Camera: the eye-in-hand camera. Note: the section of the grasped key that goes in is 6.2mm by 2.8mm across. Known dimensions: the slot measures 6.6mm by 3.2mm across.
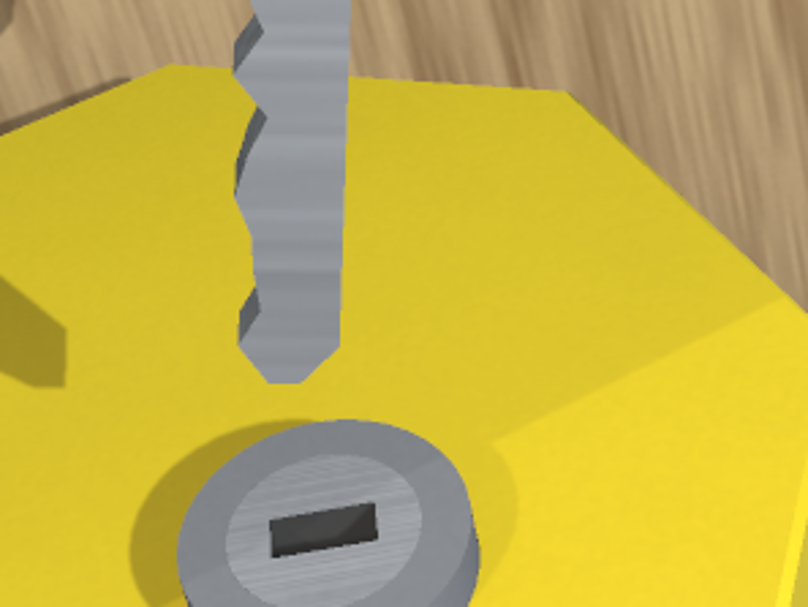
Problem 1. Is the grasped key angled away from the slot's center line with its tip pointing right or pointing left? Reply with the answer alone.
left

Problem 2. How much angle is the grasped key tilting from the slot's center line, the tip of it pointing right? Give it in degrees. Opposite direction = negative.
-10

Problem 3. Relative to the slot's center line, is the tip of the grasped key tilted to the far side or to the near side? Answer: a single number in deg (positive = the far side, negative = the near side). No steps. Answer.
5

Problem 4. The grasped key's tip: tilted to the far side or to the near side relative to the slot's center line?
far side

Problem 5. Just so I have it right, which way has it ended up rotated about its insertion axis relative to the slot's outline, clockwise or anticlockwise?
Clockwise

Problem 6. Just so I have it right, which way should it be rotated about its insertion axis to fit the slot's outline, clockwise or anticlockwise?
Anticlockwise
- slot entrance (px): (323, 530)
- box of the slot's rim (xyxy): [269, 501, 378, 559]
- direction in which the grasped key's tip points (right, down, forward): [-0.03, 0.83, 0.56]
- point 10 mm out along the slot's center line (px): (294, 413)
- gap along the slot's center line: 14 mm
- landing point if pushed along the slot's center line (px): (325, 530)
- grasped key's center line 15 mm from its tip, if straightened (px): (235, 166)
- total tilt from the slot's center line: 11°
